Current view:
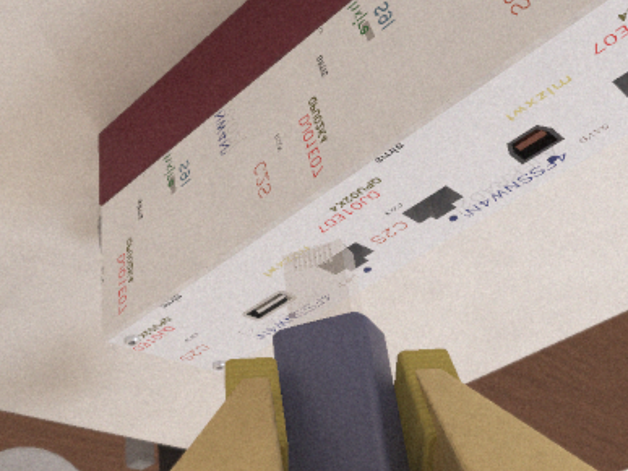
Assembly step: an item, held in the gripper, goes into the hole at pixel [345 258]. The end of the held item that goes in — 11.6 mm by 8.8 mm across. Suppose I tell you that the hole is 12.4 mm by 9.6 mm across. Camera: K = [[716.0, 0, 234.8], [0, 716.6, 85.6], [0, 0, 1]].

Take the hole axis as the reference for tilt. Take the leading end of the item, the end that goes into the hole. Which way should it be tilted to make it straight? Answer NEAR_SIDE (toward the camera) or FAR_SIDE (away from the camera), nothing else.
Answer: FAR_SIDE
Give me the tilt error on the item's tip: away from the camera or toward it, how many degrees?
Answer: Toward the camera, 3.7°
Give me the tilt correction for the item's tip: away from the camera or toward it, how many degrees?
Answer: Away from the camera, 3.7°
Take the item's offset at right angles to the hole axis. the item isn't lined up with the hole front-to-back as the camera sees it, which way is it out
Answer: forward, toward the camera
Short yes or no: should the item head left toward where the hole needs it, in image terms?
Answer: No
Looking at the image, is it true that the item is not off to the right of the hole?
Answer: Yes
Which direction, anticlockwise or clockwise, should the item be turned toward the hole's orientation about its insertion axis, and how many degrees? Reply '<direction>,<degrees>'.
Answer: anticlockwise,17.5
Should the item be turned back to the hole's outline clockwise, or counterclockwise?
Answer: counterclockwise
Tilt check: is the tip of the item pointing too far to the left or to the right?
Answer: right
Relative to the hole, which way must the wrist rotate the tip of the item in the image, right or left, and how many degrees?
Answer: Left, 5.9 degrees
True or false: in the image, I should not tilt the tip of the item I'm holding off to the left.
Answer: False
